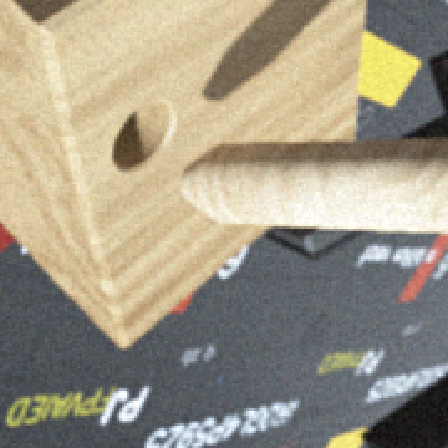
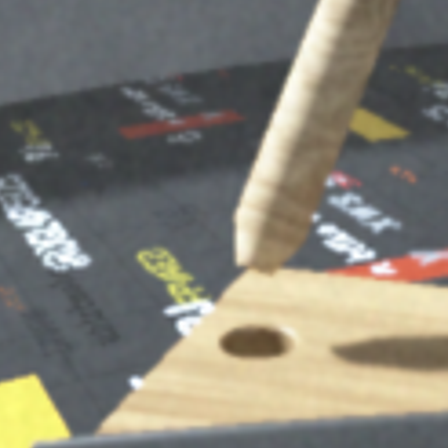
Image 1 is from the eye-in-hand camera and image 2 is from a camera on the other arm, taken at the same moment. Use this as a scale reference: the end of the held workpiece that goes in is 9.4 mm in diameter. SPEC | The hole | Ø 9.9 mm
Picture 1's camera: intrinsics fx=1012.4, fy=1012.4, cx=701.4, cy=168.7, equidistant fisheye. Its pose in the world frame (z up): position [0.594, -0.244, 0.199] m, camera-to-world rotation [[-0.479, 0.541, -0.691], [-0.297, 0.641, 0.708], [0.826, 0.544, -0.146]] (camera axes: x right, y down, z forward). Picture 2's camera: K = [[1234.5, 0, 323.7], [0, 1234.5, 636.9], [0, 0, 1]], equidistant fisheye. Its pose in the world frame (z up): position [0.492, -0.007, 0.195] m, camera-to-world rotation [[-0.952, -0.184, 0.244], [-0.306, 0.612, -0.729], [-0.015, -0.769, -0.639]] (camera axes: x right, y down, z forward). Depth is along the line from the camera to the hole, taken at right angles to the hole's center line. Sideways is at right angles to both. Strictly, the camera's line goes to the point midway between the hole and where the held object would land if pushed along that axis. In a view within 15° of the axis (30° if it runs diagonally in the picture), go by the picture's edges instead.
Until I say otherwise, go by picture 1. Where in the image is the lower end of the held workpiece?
(195, 182)

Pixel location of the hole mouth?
(144, 136)

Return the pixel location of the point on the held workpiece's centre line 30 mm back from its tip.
(383, 184)

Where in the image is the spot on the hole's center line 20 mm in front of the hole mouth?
(248, 226)

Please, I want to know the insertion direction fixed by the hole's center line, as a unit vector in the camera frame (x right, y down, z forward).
[-0.83, -0.54, 0.15]

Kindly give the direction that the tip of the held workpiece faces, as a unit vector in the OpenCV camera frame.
[-0.94, 0.00, 0.34]

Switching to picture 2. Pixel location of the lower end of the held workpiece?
(254, 269)

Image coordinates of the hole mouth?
(258, 341)

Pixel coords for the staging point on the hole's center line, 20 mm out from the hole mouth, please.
(252, 199)

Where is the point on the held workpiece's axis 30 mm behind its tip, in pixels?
(336, 59)

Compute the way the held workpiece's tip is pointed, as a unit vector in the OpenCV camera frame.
[-0.35, 0.91, 0.20]

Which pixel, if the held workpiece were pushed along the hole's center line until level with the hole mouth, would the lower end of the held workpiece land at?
(258, 341)

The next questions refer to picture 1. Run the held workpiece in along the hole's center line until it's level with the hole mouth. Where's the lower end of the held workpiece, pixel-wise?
(144, 137)

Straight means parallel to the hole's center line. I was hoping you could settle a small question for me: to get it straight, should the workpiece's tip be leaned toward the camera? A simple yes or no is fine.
Yes

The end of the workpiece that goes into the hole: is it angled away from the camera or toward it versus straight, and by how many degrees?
Away from the camera, 24°

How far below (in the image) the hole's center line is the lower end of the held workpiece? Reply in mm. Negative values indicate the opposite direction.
0

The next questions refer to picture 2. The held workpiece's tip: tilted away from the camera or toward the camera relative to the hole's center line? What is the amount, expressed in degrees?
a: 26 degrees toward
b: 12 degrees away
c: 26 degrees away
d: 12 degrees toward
a

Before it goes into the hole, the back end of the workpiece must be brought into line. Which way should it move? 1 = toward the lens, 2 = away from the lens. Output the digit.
1
